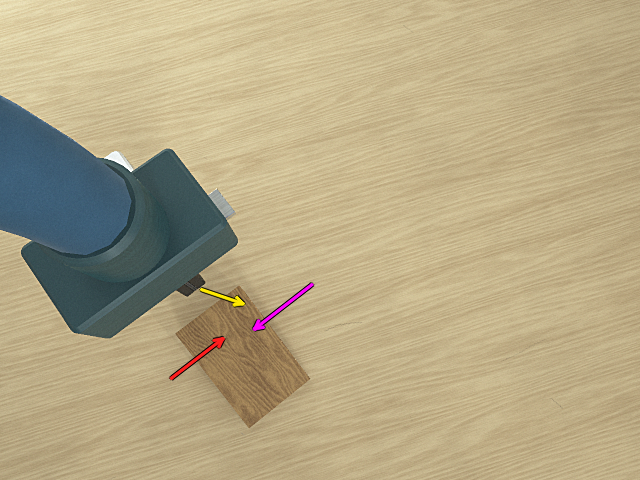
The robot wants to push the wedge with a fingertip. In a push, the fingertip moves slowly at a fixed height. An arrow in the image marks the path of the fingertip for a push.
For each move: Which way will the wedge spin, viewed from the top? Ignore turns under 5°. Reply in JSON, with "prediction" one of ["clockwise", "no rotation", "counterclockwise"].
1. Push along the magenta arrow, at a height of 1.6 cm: {"prediction": "no rotation"}
